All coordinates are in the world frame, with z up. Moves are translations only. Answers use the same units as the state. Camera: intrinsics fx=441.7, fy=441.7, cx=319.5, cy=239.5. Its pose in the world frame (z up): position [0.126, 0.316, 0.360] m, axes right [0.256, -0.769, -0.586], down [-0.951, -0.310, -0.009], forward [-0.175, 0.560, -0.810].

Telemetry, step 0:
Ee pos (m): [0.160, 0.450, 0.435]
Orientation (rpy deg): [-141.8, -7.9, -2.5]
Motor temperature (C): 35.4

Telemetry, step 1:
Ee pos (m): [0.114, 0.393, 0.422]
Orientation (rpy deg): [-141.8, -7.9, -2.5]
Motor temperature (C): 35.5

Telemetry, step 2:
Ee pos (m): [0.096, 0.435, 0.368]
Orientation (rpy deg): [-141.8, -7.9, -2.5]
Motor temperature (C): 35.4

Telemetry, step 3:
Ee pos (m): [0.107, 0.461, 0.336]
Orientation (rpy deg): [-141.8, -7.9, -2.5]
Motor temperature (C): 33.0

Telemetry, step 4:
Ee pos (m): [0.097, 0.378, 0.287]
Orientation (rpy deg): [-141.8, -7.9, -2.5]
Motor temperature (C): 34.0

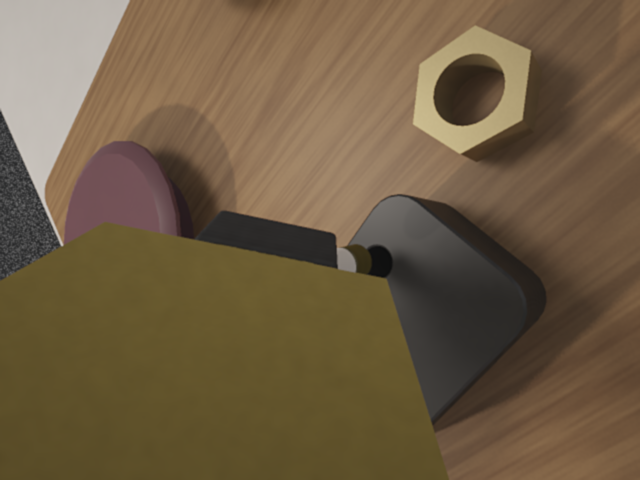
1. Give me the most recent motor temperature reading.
34.0 C
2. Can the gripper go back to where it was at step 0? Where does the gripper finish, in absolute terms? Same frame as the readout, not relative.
[0.160, 0.450, 0.435]
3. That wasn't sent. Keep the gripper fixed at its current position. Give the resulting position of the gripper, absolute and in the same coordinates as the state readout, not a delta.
[0.097, 0.378, 0.287]
